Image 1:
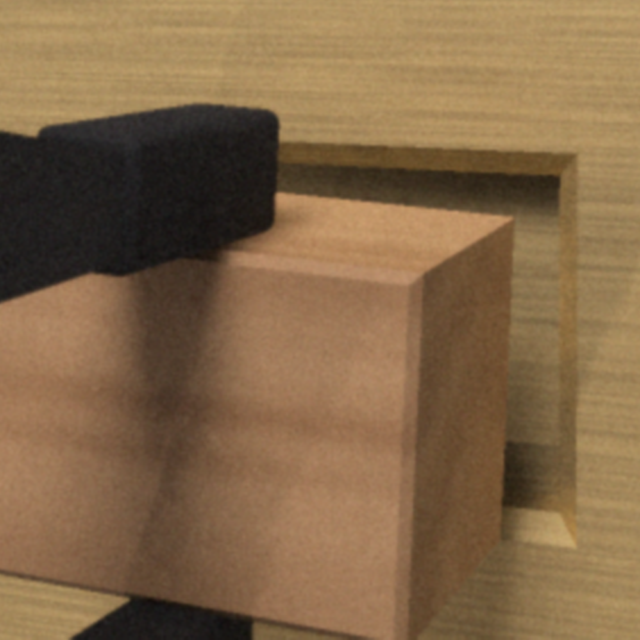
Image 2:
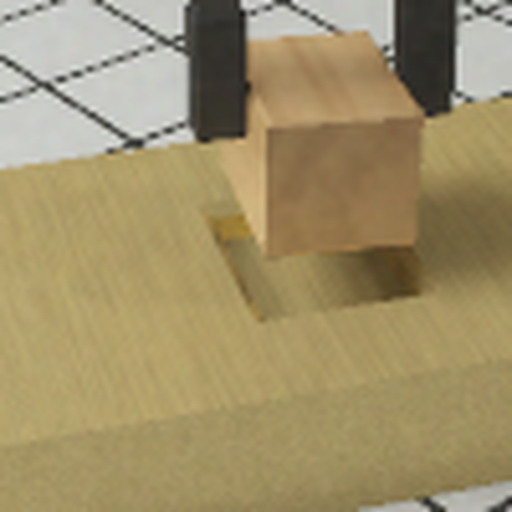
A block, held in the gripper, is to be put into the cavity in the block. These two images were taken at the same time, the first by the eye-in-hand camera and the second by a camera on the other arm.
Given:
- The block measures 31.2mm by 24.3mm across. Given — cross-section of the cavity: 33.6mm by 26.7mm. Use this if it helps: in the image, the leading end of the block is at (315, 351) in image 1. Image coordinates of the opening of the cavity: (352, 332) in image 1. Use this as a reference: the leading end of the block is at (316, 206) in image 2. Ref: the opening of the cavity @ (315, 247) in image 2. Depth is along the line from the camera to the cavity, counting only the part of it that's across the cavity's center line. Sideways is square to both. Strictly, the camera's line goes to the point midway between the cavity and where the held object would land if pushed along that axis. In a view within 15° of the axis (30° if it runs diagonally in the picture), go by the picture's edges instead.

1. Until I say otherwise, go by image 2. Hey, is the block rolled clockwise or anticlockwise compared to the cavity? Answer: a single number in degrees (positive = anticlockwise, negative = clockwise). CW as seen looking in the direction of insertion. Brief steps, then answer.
Across its leading end, its midline runs from (247, 213) to (383, 200)
Matched to the cavity, that would run from (247, 215) to (382, 199)
So it's rolled about 3° clockwise
=> -3
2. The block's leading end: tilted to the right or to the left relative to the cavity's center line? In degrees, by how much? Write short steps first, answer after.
Leading end at (316, 206)
20 mm back along its center line: (320, 93)
If it were straight, that would be at (317, 95)
The difference has a component of 3.1 px to the right
At about 6.4 px/mm, that's 3.1 / 6.4 = 0.5 mm
Its tail end leans asin(0.5 / 20) = 1° that way, so its leading end points to the left
=> Left, 1°
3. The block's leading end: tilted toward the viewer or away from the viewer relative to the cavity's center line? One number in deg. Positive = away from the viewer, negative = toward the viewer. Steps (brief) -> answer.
If it were straight, the block would be seen about 60° from end-on
It's seen about 62° from end-on
Its tail end leans 62 - 60 = 2° away from the viewer, so its leading end points toward the viewer
=> -2
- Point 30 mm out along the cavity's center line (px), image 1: (184, 415)
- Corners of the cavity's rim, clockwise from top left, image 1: (169, 160), (553, 178), (551, 519), (167, 476)
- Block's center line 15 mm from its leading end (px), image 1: (237, 400)
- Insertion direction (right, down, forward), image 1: [0.36, 0.00, 0.93]
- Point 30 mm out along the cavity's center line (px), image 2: (316, 81)
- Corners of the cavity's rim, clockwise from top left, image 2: (210, 208), (360, 186), (426, 287), (265, 313)
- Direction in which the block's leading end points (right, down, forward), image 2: [-0.03, 0.82, 0.56]
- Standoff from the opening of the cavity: 7.6 mm
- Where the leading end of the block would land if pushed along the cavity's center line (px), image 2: (315, 247)
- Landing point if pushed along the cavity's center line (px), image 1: (352, 333)
